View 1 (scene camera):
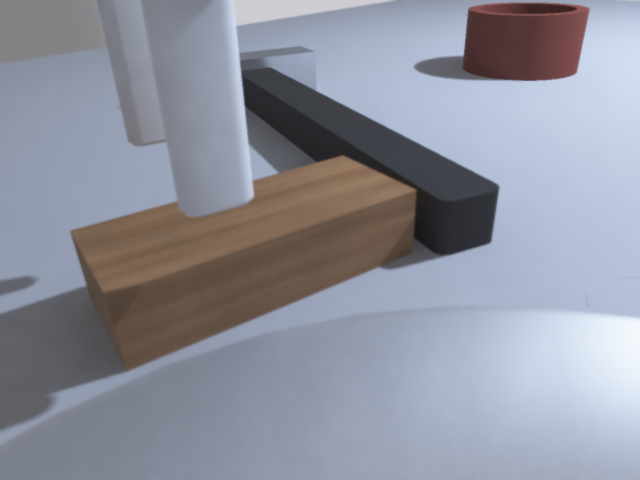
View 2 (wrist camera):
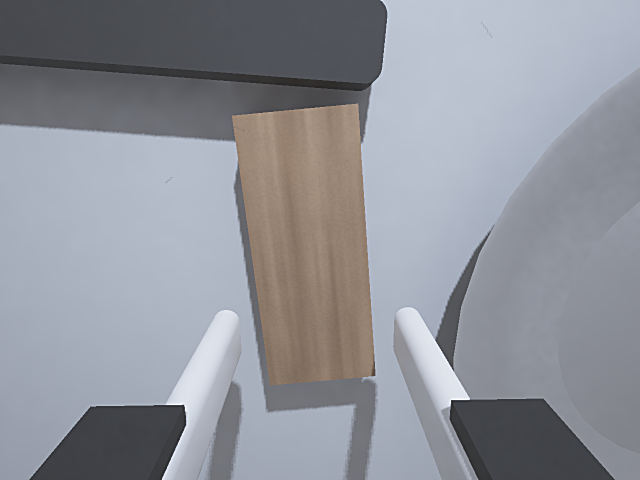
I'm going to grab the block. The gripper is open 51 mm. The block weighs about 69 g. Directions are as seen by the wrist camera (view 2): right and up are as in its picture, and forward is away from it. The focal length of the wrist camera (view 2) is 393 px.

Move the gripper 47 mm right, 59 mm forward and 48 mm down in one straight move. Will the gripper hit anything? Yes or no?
Yes

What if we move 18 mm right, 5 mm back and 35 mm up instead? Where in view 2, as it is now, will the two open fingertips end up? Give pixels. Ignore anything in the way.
[294, 227] and [451, 225]

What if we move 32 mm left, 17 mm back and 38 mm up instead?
[120, 218] and [295, 215]

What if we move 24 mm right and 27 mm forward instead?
[314, 317] and [440, 316]

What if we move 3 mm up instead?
[241, 324] and [392, 321]

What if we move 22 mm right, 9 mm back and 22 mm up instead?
[304, 271] and [466, 268]

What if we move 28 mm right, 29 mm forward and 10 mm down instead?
[323, 341] and [447, 339]

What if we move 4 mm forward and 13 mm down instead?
[244, 369] and [390, 366]
